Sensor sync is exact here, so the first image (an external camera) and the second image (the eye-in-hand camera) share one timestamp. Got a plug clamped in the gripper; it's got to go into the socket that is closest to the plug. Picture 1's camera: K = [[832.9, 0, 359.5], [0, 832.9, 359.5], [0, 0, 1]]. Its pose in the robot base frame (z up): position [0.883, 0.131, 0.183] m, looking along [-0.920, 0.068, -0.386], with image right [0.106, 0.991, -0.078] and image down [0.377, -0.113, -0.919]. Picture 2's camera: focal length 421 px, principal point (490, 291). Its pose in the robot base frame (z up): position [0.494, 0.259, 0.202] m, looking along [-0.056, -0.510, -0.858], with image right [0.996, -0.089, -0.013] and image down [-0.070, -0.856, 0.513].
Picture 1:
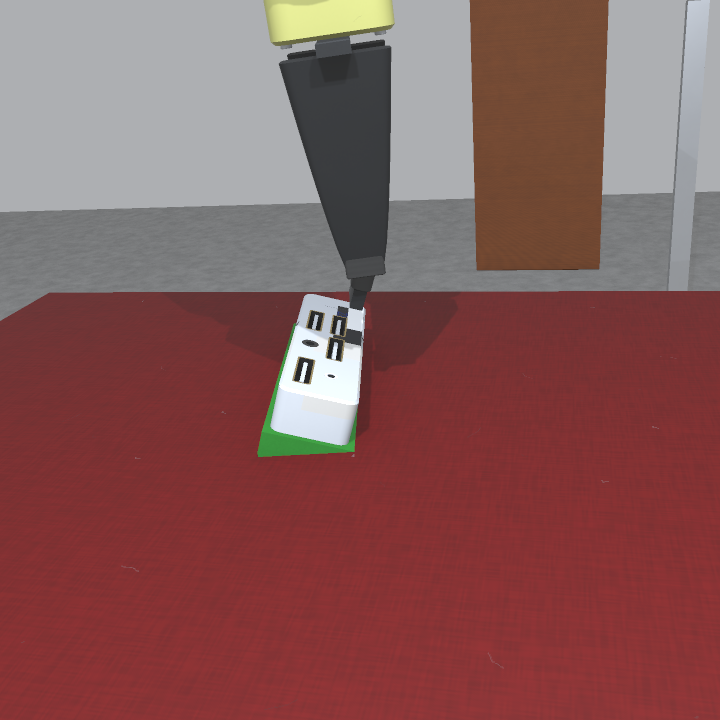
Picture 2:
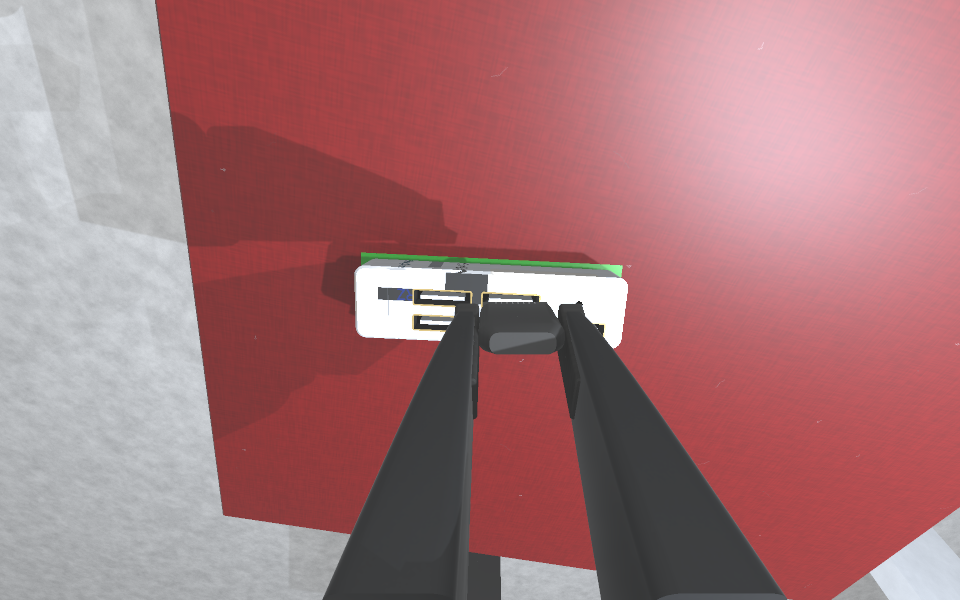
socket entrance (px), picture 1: (335, 349)
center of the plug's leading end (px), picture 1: (355, 300)
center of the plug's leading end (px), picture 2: (514, 308)
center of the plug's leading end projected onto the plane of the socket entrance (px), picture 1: (343, 350)
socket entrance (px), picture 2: (510, 301)
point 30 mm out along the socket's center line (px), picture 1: (348, 294)
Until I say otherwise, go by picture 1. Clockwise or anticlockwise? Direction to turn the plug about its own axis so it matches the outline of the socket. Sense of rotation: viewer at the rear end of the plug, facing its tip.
clockwise
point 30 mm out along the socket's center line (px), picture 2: (514, 319)
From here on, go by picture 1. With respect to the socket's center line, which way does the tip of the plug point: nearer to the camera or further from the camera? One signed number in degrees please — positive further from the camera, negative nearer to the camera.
0
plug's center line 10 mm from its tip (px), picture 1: (360, 281)
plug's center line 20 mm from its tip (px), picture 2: (518, 322)
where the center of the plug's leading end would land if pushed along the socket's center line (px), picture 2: (511, 293)
